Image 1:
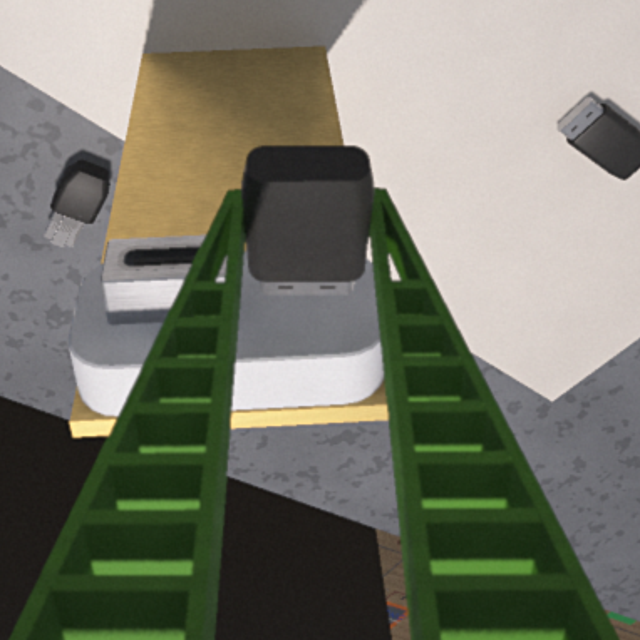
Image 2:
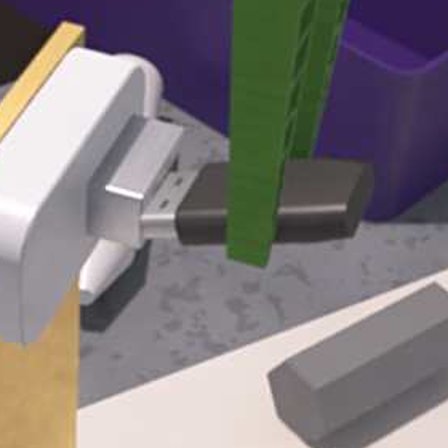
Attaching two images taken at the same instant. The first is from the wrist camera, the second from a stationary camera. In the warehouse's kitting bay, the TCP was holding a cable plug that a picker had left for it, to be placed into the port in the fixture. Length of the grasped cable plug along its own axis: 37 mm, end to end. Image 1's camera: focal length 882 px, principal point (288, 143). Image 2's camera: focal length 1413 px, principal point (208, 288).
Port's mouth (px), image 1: (167, 256)
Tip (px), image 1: (306, 284)
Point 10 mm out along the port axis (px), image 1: (162, 216)
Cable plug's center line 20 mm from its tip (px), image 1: (307, 225)
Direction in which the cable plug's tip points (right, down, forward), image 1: [0.01, 0.60, 0.80]
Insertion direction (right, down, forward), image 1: [0.02, 0.84, 0.54]
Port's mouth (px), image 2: (163, 187)
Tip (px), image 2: (158, 204)
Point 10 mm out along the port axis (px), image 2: (210, 200)
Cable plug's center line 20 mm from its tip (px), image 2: (263, 201)
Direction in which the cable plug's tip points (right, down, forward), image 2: [-0.92, 0.00, 0.40]
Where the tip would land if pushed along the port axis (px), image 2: (118, 193)
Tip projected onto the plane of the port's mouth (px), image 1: (306, 315)

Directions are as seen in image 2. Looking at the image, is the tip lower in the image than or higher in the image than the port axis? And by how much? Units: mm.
Lower, 3 mm

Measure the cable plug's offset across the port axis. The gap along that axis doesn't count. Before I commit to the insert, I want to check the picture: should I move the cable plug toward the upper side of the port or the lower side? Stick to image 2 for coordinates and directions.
Move it toward the upper side in the picture.

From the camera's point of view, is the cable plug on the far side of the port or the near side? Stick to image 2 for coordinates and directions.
The near side

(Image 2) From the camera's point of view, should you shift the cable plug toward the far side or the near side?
The far side

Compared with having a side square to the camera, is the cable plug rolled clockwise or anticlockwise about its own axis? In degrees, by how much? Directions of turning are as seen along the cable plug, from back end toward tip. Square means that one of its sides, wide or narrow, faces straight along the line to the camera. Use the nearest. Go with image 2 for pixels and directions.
Anticlockwise, 32 deg

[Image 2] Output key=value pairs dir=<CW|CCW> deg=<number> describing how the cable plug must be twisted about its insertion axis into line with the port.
dir=CCW deg=3

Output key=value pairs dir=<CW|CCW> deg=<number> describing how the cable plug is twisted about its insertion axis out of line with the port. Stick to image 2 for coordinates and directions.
dir=CW deg=3

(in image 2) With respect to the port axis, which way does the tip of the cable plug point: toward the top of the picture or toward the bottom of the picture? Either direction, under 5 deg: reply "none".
Down

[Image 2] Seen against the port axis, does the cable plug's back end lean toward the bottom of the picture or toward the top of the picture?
Up

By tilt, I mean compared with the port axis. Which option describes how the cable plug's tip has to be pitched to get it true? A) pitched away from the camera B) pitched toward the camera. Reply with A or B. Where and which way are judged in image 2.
B

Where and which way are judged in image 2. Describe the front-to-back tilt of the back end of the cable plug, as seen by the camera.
Leaning toward the camera
